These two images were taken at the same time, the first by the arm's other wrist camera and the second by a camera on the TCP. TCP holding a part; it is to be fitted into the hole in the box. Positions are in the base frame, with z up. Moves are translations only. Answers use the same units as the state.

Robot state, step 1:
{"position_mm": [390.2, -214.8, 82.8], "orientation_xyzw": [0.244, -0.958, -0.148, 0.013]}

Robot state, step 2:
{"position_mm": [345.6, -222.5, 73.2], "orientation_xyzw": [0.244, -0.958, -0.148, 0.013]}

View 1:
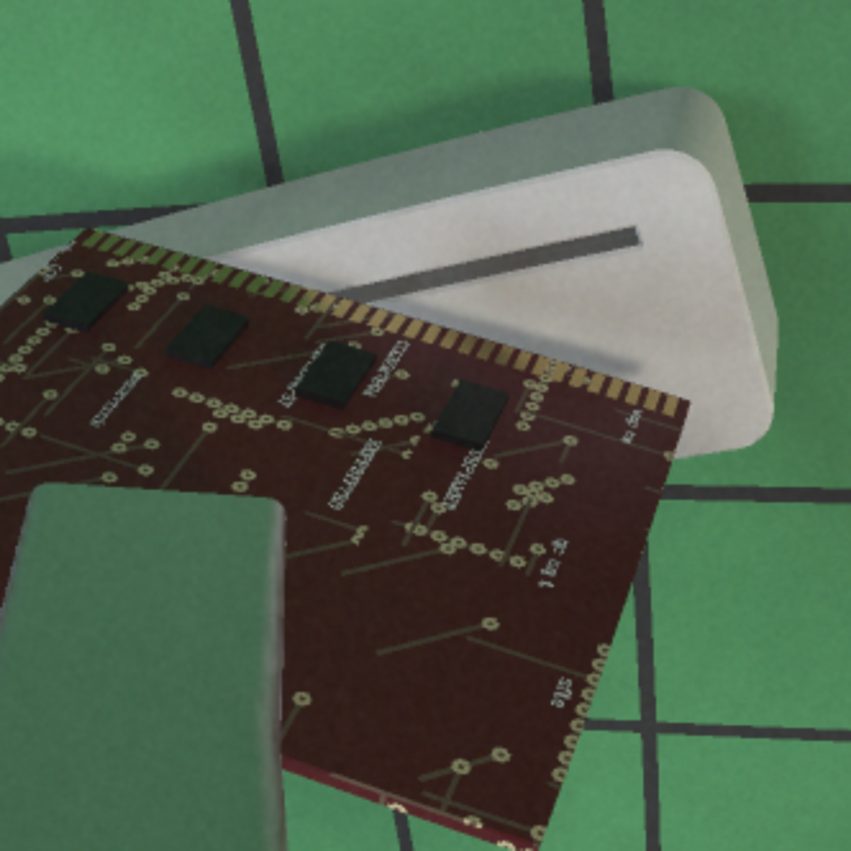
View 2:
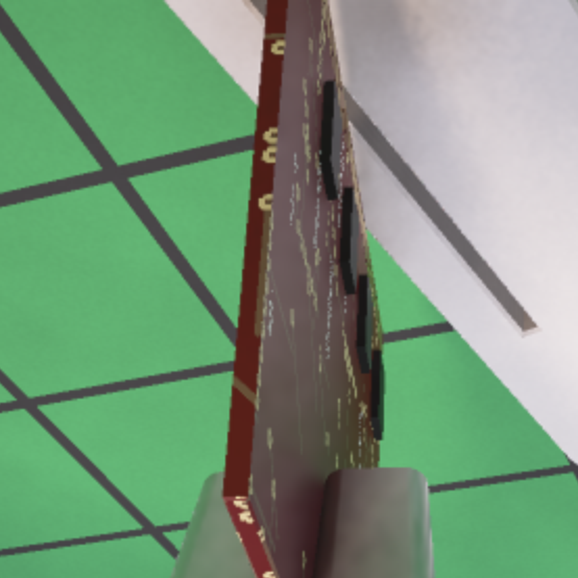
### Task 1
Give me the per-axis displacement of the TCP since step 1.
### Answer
[-44.6, -7.7, -9.6]
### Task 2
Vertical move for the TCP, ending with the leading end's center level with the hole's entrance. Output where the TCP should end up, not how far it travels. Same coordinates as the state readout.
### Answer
[345.6, -222.5, 68.6]
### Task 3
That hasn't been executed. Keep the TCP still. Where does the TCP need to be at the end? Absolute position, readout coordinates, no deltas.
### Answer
[345.6, -222.5, 73.2]
